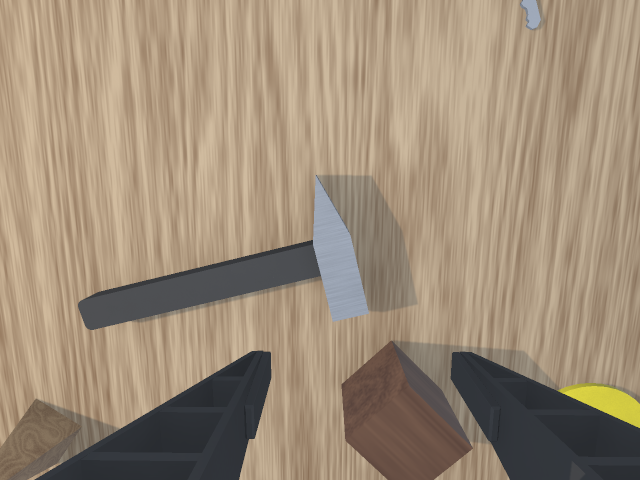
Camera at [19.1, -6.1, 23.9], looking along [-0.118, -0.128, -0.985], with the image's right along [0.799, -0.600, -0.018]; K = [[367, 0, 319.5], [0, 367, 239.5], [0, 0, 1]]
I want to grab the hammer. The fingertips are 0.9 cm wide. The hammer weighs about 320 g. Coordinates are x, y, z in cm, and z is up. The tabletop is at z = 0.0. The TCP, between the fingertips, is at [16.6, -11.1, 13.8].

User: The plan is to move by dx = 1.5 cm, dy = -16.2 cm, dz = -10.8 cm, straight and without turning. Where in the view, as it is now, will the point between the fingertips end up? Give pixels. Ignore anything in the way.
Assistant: [514, 455]

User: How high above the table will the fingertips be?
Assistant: 3.1 cm

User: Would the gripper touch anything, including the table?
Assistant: Yes
